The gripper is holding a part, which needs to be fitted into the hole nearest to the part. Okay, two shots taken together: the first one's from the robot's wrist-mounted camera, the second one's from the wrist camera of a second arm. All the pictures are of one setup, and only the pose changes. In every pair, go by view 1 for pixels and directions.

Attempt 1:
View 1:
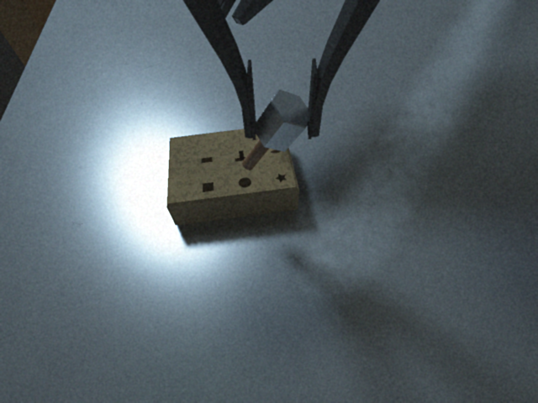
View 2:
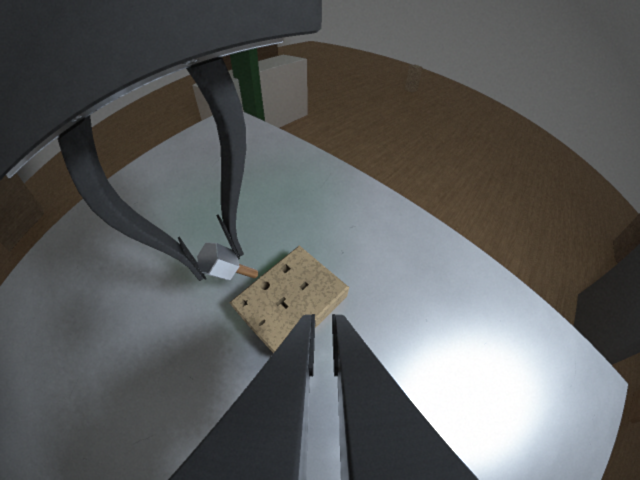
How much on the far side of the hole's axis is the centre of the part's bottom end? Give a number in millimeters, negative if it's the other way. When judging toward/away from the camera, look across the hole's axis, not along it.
-3.3
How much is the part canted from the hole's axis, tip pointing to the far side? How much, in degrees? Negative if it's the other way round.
+9
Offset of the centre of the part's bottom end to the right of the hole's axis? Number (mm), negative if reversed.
+2.9
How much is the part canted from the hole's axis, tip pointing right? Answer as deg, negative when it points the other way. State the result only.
-29
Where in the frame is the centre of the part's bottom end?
(247, 165)

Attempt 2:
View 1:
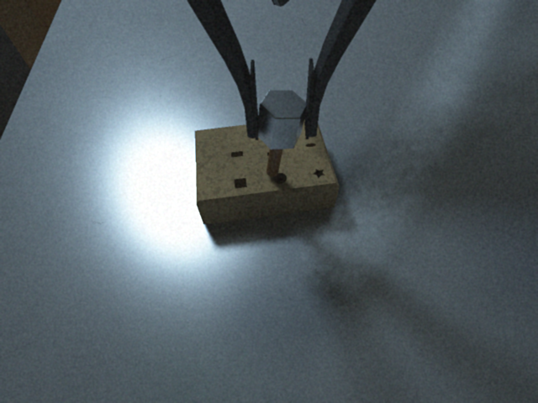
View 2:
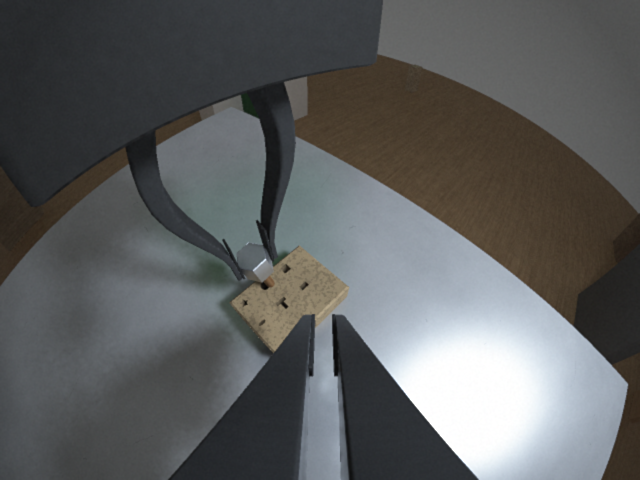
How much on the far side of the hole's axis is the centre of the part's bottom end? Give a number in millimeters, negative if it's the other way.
+2.4
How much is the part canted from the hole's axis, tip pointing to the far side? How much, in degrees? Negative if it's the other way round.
+1
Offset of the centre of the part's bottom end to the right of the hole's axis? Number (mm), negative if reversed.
-4.1
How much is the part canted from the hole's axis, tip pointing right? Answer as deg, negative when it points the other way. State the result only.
-8
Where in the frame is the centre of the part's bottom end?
(272, 171)

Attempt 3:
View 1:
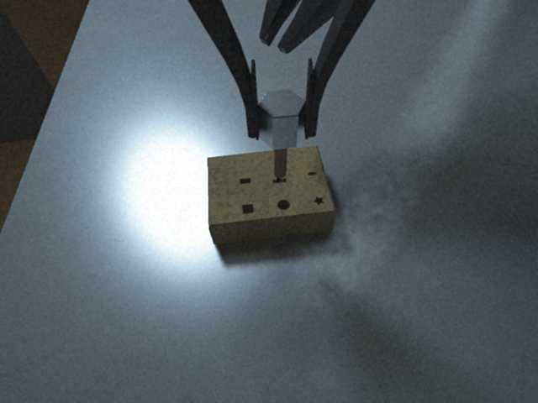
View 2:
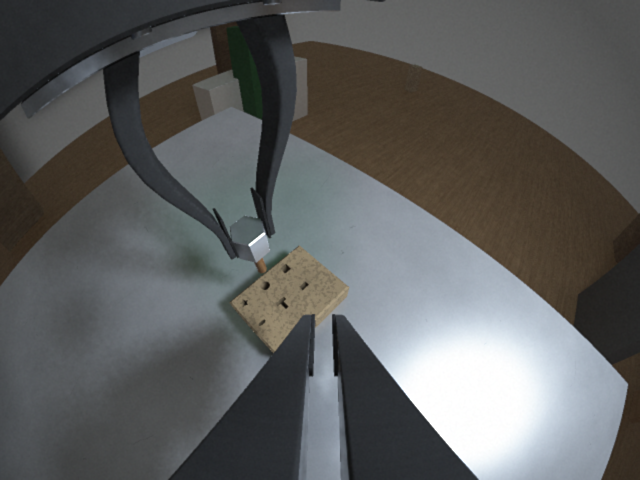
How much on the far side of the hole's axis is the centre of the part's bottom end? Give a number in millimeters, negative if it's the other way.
+1.8
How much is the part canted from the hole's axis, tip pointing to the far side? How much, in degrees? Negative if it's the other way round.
-1
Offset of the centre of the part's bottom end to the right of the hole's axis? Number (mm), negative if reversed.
-2.0
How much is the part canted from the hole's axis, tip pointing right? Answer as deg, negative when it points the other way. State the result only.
-1
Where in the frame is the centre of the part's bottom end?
(280, 173)
